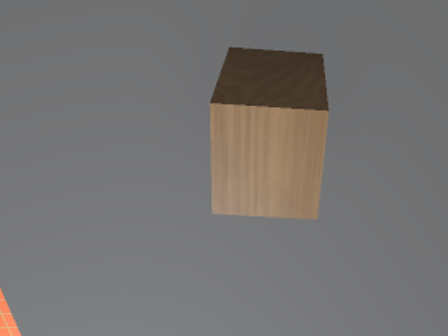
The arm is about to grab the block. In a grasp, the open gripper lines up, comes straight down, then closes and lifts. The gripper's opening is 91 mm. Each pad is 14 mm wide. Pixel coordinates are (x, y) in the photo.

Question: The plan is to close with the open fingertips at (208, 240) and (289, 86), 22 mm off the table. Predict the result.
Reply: A finger hits the block on the way in.
